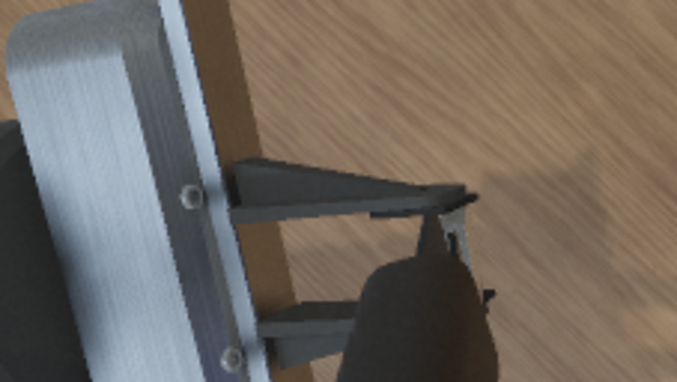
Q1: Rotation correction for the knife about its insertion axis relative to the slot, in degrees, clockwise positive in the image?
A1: +6

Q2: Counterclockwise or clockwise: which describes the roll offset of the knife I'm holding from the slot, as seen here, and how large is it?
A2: Counterclockwise, 6°.

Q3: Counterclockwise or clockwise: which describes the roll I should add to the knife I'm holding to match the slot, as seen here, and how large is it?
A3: Clockwise, 6°.

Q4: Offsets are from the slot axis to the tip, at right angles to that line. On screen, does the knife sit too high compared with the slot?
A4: Yes

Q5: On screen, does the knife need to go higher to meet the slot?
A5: No

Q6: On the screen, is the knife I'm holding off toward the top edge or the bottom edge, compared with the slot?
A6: top

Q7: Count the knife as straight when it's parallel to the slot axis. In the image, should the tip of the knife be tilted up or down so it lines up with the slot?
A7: down

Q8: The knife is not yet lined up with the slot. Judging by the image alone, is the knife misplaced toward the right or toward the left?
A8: Toward the left

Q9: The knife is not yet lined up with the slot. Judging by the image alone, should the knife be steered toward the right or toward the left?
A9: Toward the right
